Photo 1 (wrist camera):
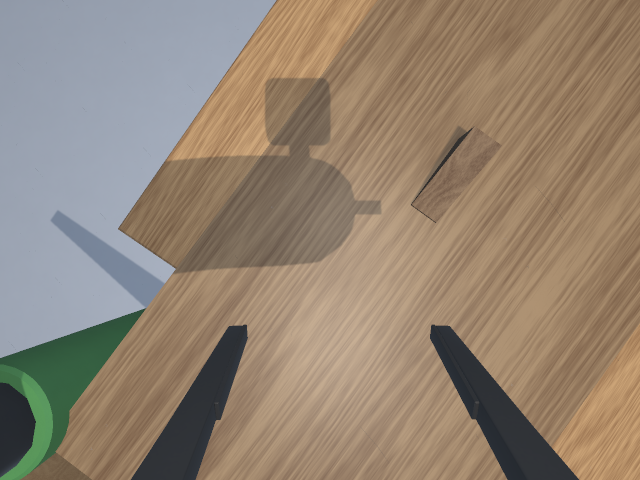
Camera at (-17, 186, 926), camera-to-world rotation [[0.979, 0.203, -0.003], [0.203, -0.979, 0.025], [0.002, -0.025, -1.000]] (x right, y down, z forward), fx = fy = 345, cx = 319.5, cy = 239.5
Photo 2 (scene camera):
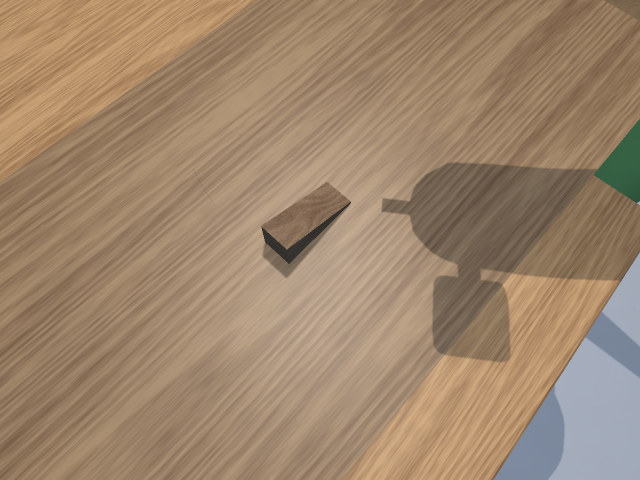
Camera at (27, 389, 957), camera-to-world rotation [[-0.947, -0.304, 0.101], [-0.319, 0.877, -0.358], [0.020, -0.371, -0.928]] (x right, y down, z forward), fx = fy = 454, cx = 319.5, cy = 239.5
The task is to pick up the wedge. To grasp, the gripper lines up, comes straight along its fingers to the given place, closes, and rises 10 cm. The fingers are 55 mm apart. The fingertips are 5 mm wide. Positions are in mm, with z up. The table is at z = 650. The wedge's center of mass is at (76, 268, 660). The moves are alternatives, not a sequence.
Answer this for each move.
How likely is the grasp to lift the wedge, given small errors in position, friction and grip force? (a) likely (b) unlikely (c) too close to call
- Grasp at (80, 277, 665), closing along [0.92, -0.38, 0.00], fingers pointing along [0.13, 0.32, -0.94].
a
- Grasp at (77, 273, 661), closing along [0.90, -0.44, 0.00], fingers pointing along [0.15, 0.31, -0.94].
a
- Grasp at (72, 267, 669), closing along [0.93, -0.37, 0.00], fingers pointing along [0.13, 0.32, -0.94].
c
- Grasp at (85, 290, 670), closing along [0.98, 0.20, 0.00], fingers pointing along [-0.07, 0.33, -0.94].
b
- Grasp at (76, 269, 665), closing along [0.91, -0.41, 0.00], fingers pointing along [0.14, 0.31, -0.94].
a
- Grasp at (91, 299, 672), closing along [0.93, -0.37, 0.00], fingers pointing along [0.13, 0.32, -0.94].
b
